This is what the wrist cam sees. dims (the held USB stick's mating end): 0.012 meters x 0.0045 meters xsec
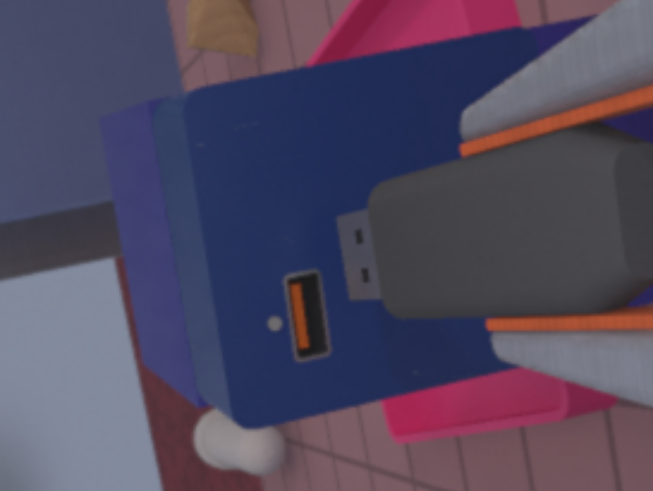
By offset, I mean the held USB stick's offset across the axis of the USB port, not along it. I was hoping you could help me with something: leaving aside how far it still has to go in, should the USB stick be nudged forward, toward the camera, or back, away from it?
forward
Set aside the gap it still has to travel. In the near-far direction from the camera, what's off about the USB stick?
It's too far from the camera.
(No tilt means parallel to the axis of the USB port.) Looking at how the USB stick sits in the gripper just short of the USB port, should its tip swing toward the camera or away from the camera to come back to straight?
Its tip should swing 2° away from the camera.
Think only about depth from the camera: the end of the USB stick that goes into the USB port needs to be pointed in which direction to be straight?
Away from the camera
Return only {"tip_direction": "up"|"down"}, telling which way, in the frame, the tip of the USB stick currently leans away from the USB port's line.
{"tip_direction": "down"}
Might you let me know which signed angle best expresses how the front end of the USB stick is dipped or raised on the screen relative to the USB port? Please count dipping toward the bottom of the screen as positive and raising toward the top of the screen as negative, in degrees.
+9°
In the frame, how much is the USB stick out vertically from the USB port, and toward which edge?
10 mm, toward the top edge
